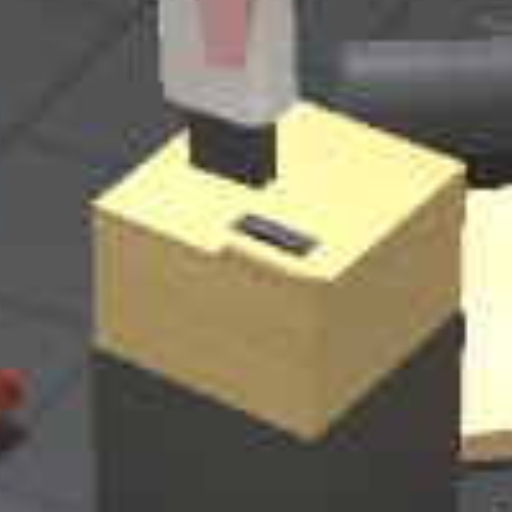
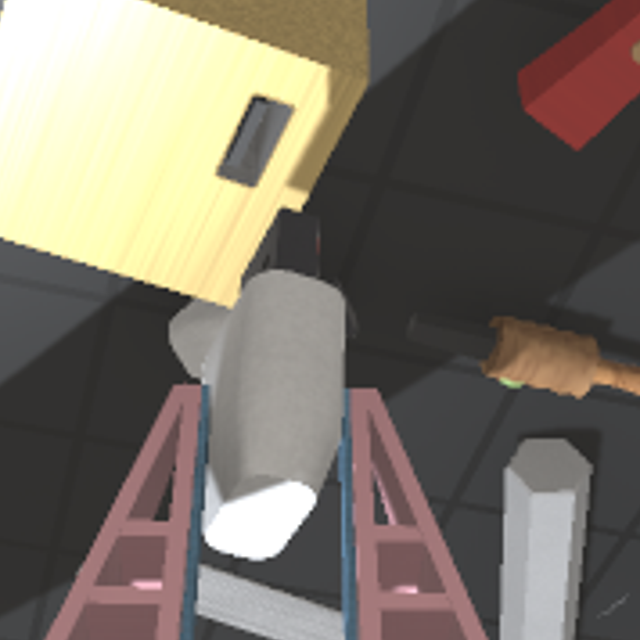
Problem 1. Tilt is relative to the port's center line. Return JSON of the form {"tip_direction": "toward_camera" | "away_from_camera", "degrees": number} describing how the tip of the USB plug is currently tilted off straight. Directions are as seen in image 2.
{"tip_direction": "toward_camera", "degrees": 3}
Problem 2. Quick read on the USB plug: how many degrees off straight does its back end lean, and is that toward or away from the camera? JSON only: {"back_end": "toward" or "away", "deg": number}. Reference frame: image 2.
{"back_end": "away", "deg": 3}
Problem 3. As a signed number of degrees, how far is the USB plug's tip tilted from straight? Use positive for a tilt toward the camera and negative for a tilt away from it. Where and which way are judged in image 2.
+3°
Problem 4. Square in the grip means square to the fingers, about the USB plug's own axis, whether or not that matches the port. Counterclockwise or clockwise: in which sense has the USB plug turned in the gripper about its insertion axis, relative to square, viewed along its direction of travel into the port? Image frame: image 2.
Clockwise
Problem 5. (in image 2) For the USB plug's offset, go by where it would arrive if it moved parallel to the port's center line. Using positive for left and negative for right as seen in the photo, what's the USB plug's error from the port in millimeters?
-4 mm
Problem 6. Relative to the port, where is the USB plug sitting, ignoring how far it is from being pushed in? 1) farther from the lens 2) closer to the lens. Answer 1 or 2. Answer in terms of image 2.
1
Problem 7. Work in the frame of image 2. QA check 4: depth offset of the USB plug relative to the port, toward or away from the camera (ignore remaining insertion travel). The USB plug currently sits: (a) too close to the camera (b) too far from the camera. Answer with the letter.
b
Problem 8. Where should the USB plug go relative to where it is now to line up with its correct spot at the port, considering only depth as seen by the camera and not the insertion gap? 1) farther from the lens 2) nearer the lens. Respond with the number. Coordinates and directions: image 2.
2
